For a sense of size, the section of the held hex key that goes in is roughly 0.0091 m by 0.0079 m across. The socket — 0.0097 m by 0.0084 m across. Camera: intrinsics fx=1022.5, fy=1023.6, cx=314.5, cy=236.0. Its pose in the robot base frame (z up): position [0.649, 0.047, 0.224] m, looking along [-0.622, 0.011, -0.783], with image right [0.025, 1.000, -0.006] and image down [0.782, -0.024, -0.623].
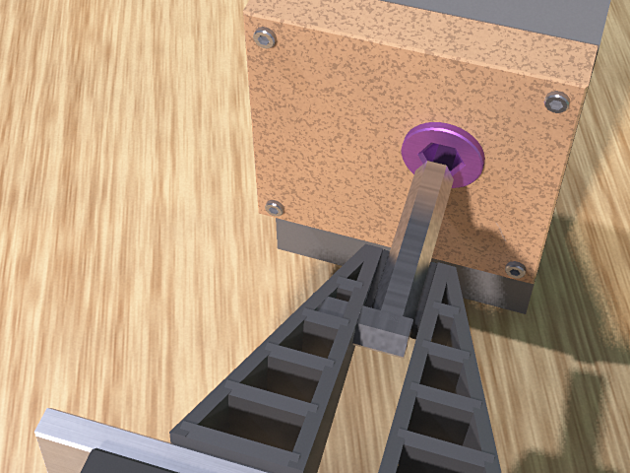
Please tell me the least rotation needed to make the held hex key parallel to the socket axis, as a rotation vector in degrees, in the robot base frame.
[1, 2, -2]

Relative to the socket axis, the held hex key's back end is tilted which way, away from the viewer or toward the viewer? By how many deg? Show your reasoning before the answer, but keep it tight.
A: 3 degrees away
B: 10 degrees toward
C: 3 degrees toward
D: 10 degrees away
Tip at [435, 173]
50 mm back along its center line: [384, 342]
If it were straight, that would be at [374, 345]
The difference has a component of 5.8 px toward the viewer
At about 2.59 px/mm, that's 5.8 / 2.59 = 2.2 mm
Its back end leans asin(2.2 / 50) = 3° that way, so its tip points away from the viewer
Answer: C

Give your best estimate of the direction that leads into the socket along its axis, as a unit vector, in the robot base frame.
[-0.94, 0.34, 0.00]

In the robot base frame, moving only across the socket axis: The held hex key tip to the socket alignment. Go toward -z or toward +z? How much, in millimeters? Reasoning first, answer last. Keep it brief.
Move to the right ≈ 0.3 mm, along [0.34, 0.93, -0.14]
Move away from the viewer ≈ 1.8 mm, along [-0.05, -0.13, -0.99]
z: 0.3 × -0.14 + 1.8 × -0.99 = -1.8 mm
Answer: -z, 1.8 mm
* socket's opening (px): [441, 160]
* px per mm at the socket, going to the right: 4.2
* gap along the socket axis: 6.3 mm
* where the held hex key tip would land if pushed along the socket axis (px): [441, 154]
